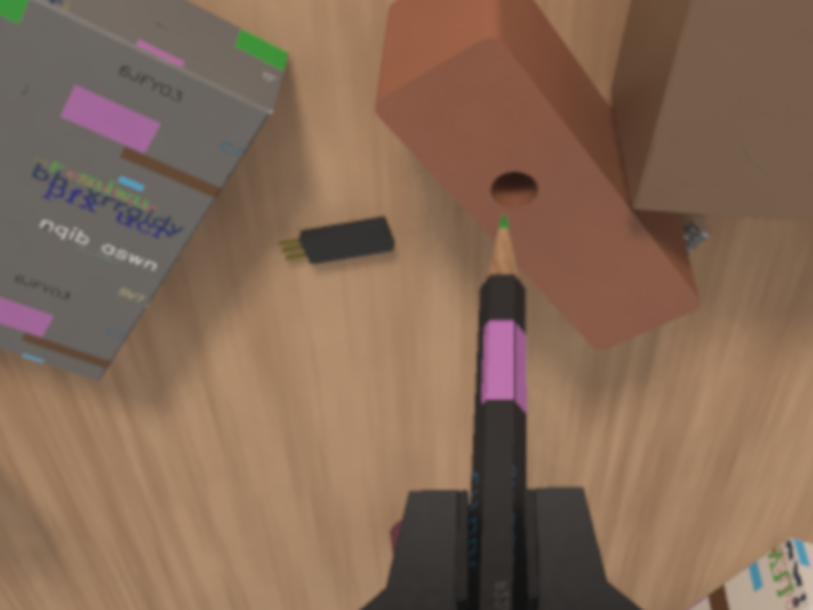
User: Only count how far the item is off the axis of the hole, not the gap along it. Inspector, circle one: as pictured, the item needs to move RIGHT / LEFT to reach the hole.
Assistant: Right
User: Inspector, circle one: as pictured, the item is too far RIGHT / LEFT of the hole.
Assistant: Left
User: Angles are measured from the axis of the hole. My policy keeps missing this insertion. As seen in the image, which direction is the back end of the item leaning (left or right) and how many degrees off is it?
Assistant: Left, 2.1 degrees
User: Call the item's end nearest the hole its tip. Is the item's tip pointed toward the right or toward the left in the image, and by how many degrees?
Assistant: Toward the right, 2.1°
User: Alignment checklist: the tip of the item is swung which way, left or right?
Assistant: right
